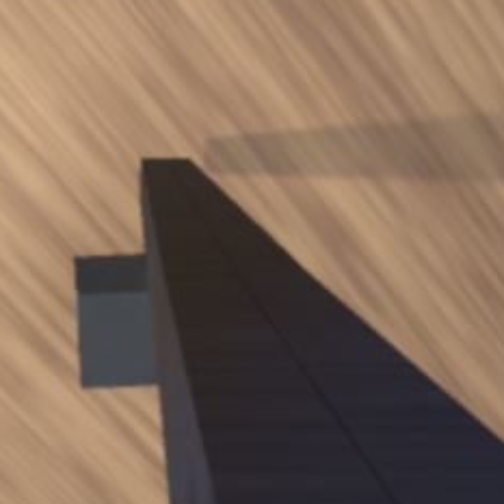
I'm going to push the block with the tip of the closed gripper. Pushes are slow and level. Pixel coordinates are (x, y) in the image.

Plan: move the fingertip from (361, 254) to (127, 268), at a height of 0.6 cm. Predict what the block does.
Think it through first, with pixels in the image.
In the image, it goes mostly left.
The center of mass is at (123, 318). Projected to the push's height, it's at (122, 312).
The push's line passes above the center of mass.
Pushing left, above the center of mass, turns it counterclockwise.
Answer: It slides, and turns counterclockwise by about 40° (seen from above).
